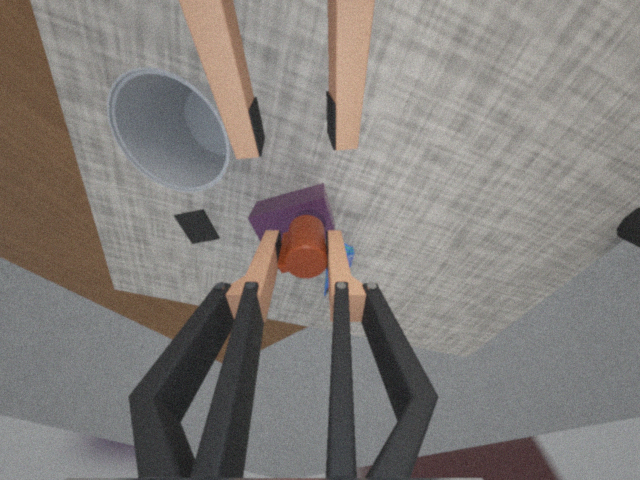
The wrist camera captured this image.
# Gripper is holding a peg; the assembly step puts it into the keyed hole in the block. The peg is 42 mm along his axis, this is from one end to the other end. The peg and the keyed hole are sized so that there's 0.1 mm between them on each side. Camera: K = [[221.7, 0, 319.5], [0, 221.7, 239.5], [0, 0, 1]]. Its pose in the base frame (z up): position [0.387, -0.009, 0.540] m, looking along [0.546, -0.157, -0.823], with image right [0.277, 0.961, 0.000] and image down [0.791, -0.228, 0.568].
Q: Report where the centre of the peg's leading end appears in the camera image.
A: (306, 229)
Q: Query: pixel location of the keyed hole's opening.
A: (309, 223)
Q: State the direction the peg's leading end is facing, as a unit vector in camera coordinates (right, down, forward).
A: [-0.04, -0.57, 0.82]
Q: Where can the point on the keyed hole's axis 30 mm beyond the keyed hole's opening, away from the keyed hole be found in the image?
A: (308, 243)
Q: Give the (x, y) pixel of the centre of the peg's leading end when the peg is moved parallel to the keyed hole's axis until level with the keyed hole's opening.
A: (307, 218)
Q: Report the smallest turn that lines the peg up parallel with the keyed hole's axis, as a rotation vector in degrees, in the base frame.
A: [2, -1, 0]
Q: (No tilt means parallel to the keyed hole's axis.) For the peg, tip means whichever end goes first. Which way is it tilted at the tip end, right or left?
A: left
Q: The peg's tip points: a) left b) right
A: a
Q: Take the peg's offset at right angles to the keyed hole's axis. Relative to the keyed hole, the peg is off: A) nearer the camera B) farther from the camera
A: A
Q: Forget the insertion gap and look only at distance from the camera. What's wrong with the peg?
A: Too close to the camera.
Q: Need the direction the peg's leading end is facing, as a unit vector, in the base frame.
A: [-0.01, -0.04, -1.00]
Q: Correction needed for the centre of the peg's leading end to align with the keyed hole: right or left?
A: Right
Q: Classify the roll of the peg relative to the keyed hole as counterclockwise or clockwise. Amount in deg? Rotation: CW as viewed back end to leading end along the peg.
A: Counterclockwise, 1 deg
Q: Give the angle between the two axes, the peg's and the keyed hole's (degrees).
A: 2 deg
